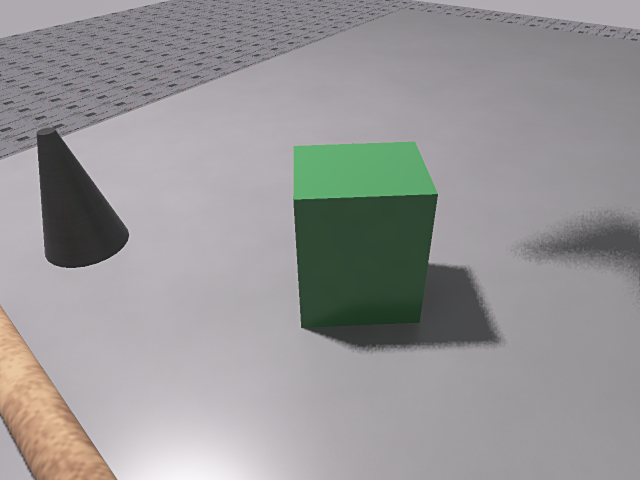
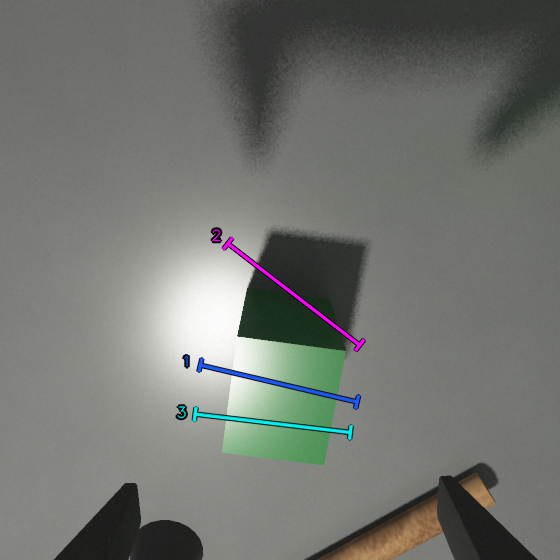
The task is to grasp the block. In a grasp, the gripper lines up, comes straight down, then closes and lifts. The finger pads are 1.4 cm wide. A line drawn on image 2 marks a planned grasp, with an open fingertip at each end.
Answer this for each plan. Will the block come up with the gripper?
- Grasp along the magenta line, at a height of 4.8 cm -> No
